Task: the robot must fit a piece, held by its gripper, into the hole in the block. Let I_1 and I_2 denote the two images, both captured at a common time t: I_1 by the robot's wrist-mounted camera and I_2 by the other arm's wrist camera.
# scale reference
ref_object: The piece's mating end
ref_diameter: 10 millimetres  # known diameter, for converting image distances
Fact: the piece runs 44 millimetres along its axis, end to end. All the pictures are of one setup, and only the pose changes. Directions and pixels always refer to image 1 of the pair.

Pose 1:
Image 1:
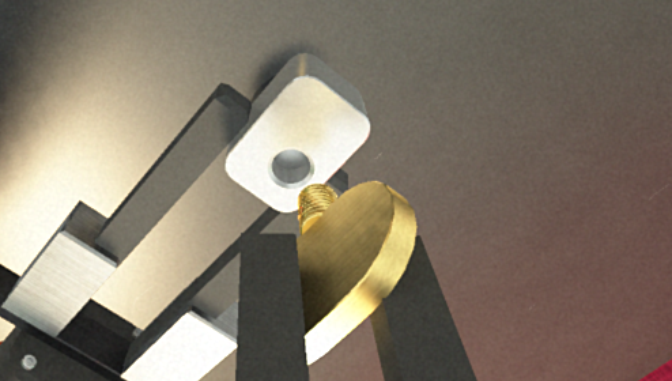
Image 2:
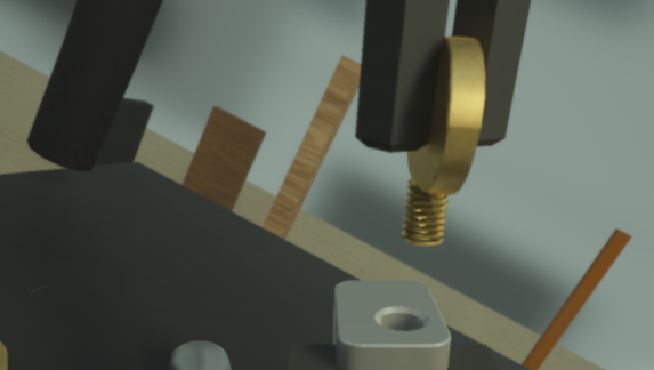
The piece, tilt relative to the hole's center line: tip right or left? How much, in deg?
3° left

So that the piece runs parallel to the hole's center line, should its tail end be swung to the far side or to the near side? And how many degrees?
2° to the near side

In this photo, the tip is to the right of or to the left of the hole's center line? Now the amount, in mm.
6 mm right
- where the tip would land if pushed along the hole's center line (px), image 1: (314, 165)

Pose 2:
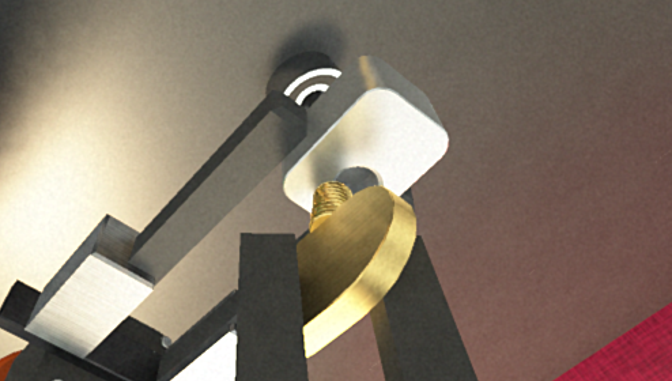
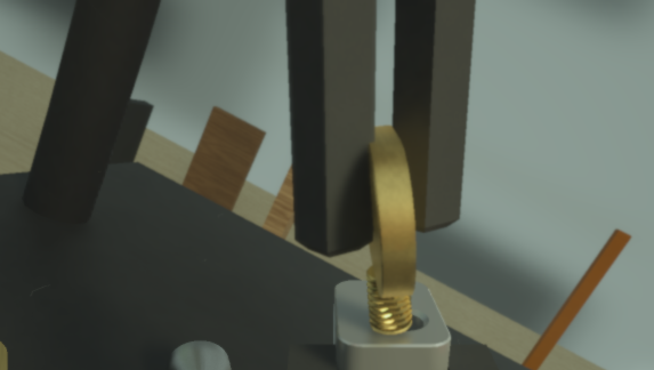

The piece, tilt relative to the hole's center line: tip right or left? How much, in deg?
7° right

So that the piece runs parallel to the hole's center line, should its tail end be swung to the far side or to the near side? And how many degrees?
2° to the far side

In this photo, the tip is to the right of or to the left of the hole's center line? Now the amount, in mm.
6 mm left
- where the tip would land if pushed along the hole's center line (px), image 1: (332, 194)

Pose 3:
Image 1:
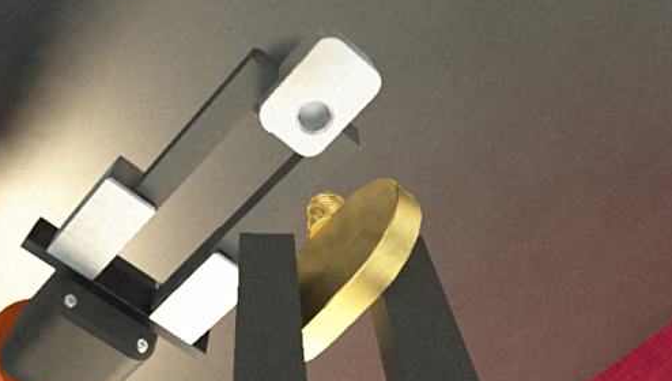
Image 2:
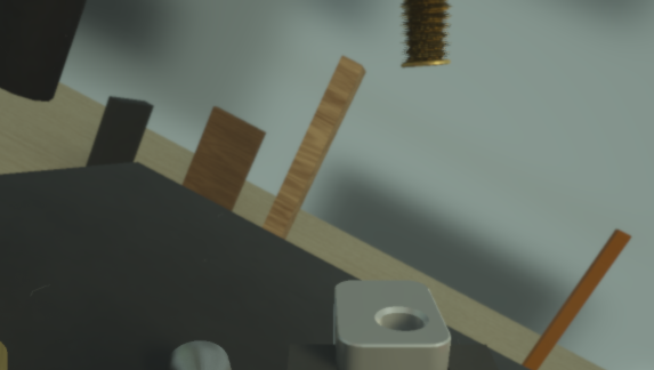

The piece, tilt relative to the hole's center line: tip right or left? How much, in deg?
2° right

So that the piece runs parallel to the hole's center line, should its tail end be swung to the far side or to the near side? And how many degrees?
4° to the far side

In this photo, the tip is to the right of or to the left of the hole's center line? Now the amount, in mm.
3 mm left
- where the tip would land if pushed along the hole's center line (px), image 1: (309, 126)

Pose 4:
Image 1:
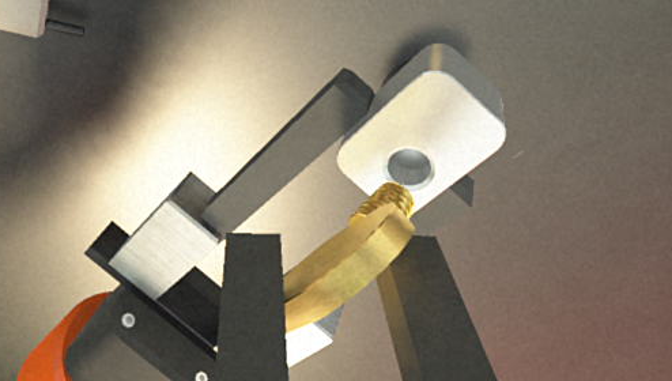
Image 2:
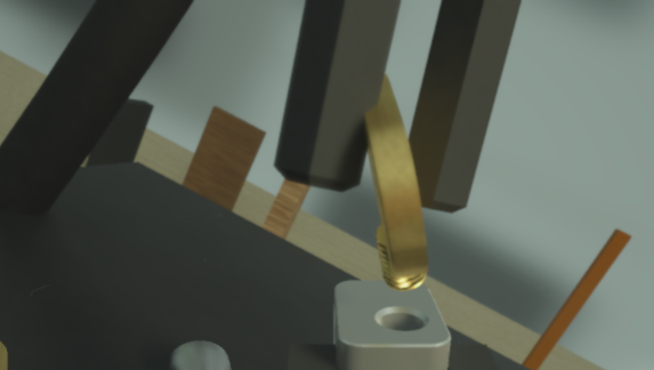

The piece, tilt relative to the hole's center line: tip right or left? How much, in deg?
23° right

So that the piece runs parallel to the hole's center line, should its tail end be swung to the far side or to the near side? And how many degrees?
11° to the near side

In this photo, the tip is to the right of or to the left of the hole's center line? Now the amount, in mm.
1 mm left
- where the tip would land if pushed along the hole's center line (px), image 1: (401, 173)

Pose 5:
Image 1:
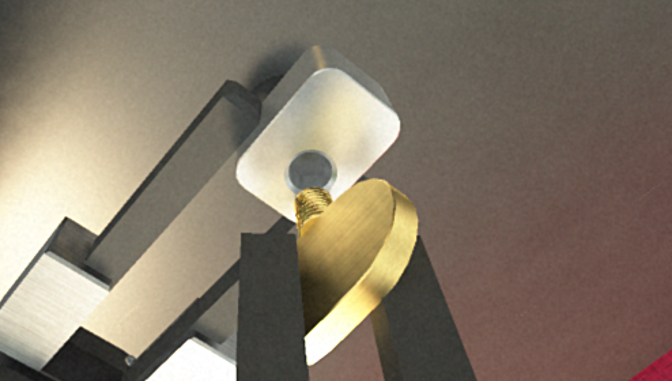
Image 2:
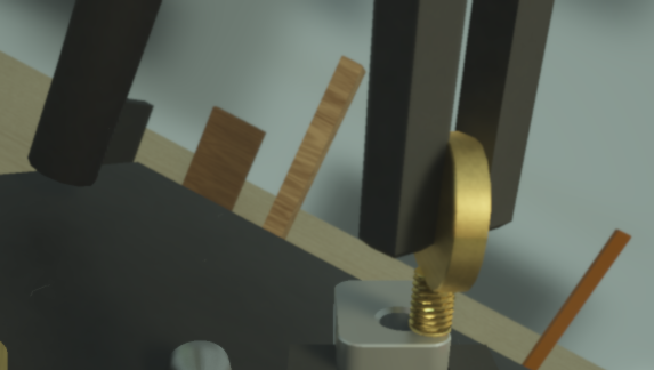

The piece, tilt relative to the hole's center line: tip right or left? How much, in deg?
2° left
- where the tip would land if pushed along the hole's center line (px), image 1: (313, 202)
